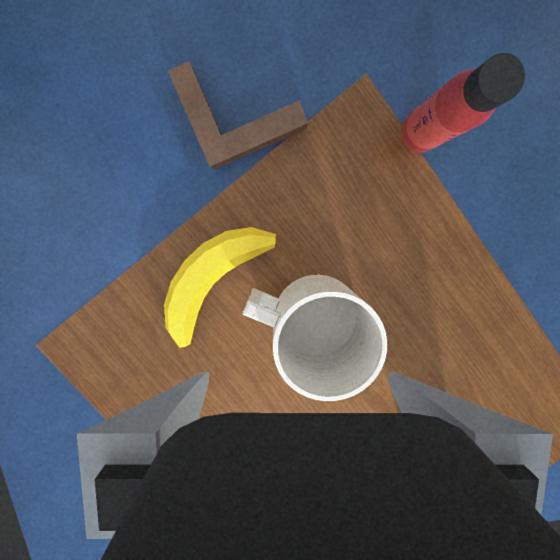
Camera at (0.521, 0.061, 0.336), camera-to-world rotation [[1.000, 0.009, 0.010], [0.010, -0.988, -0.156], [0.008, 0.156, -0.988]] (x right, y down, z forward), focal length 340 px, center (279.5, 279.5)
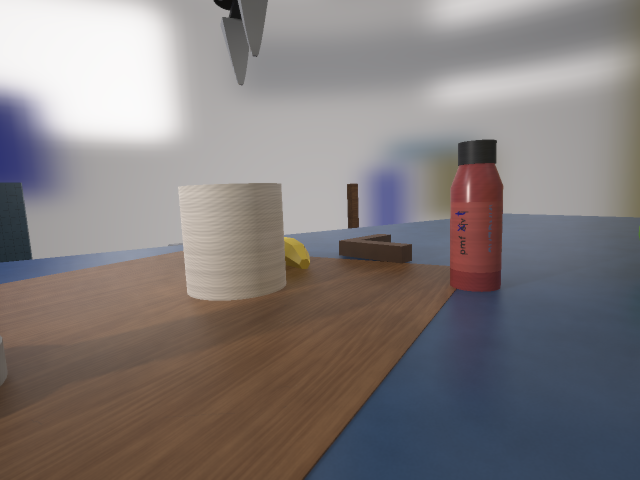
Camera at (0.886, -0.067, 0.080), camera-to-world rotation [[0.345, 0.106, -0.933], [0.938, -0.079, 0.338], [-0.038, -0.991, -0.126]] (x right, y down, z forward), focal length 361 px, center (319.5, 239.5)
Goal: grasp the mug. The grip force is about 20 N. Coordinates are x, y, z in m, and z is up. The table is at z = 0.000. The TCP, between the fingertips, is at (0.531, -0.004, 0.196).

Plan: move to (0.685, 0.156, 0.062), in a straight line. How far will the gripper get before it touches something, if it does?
About 0.245 m

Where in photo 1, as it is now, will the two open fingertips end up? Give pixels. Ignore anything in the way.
(442, 100) and (546, 101)

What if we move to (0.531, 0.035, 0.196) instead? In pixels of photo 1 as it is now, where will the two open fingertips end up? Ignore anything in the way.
(206, 288) and (394, 289)

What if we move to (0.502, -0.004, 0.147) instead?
(175, 339) and (311, 340)

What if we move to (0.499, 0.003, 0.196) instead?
(133, 360) and (315, 361)

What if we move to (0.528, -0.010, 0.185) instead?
(206, 377) and (373, 378)
